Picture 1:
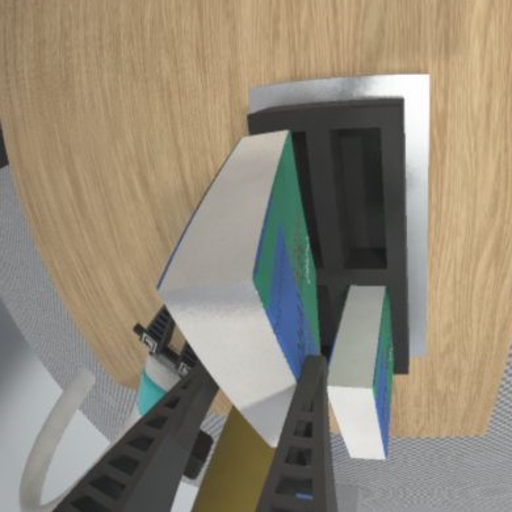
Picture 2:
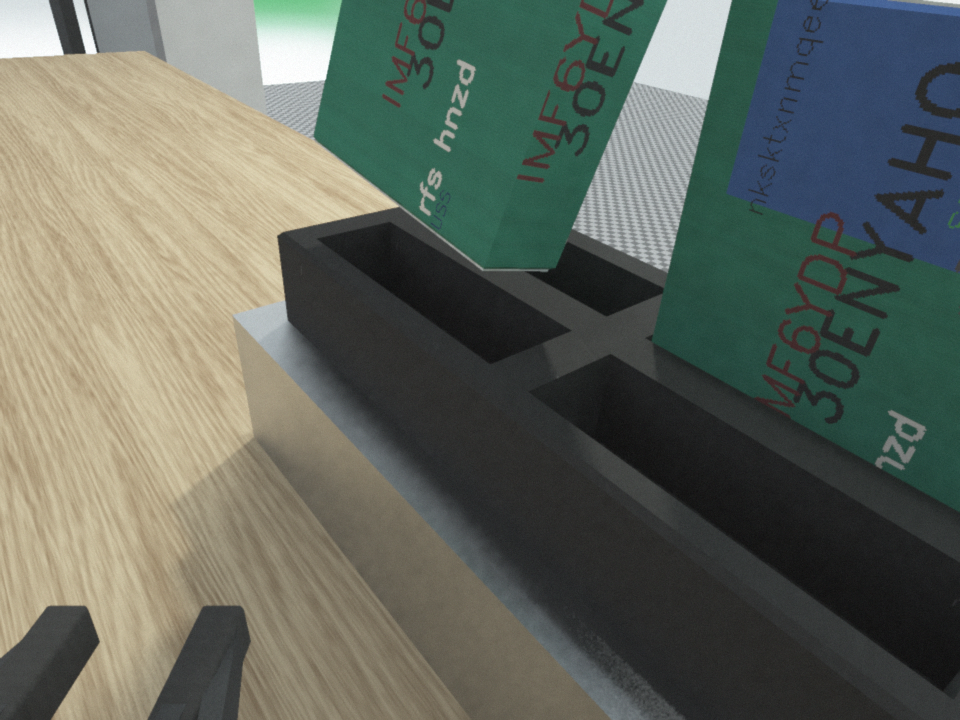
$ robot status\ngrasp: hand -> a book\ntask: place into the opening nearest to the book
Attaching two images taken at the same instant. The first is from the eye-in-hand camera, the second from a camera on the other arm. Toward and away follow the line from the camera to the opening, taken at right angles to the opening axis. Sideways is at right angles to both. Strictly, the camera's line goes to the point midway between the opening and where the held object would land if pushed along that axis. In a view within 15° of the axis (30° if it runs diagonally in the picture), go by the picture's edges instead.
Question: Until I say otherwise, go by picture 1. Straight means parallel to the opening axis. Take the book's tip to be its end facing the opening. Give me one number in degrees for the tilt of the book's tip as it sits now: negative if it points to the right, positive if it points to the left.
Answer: +15°
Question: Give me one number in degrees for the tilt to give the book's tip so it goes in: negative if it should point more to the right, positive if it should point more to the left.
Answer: -15°
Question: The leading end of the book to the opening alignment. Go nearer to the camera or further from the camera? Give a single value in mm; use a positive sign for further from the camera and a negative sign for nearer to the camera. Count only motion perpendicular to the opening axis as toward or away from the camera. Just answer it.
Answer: 5.1
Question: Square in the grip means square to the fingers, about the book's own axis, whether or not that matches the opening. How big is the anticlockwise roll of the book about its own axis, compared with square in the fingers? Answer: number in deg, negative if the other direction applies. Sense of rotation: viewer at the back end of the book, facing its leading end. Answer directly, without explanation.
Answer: -1
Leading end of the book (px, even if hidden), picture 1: (279, 210)
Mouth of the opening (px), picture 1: (292, 205)
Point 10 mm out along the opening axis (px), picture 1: (286, 213)
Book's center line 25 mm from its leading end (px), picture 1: (275, 238)
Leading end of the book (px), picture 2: (422, 201)
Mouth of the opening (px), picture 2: (430, 279)
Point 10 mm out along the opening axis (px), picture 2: (431, 245)
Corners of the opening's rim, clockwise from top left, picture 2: (316, 238), (389, 221), (572, 330), (490, 364)
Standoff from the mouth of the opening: 20.0 mm
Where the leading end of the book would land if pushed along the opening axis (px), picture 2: (421, 270)
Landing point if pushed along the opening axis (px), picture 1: (292, 195)
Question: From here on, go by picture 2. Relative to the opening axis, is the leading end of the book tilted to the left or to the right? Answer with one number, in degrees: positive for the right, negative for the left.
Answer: -16
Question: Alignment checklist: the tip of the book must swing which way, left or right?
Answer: right
